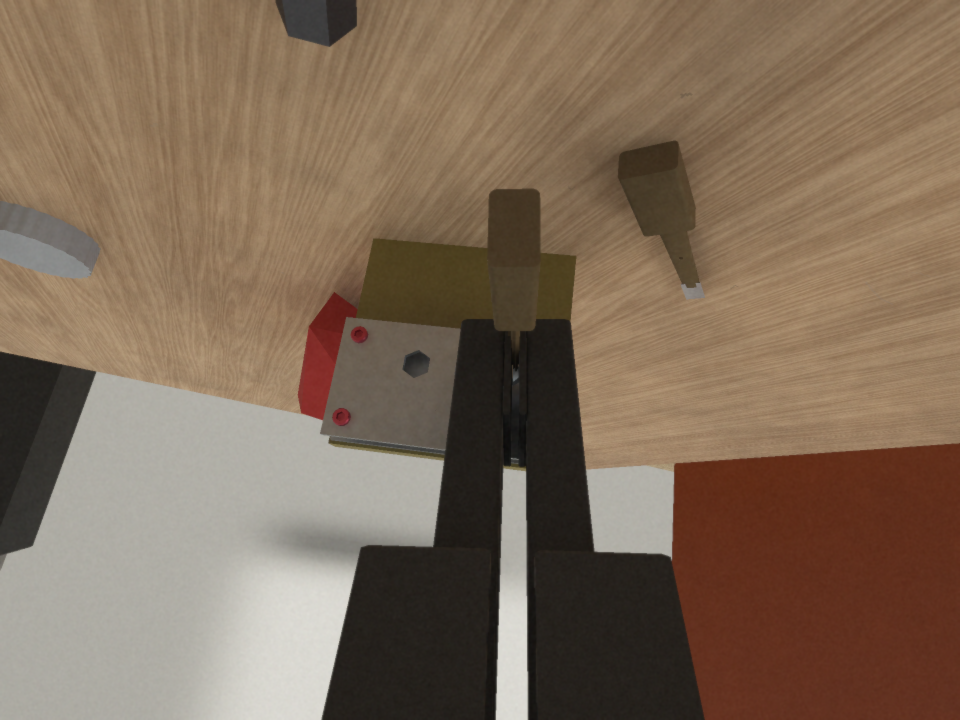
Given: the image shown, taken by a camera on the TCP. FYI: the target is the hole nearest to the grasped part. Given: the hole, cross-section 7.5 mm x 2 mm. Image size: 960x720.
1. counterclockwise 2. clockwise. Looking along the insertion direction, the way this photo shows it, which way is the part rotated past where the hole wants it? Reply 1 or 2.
1
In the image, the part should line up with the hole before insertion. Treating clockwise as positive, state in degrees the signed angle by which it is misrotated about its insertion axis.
-6°
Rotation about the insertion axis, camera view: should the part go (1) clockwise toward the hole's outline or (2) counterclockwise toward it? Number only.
1
